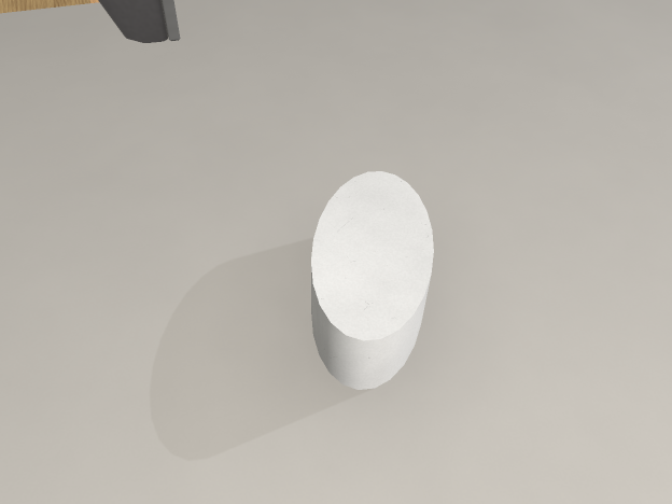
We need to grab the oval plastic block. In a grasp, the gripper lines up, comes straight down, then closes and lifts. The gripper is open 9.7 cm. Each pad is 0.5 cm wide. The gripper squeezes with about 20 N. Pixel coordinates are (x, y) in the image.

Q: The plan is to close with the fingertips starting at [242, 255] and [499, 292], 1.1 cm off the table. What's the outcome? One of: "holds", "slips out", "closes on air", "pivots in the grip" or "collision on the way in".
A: holds
